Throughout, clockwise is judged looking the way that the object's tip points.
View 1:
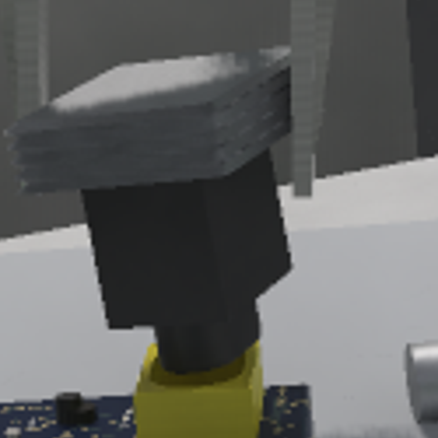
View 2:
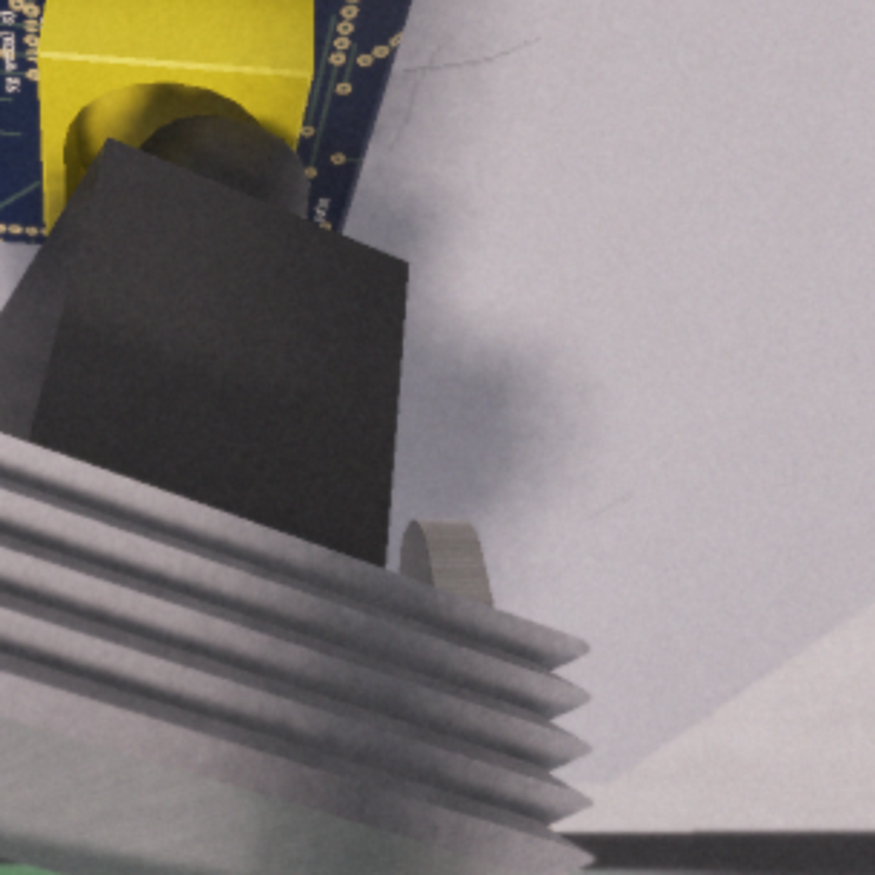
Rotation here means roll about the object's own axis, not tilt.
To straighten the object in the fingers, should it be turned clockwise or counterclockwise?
Counterclockwise

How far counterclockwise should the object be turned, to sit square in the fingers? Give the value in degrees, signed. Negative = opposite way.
20.3
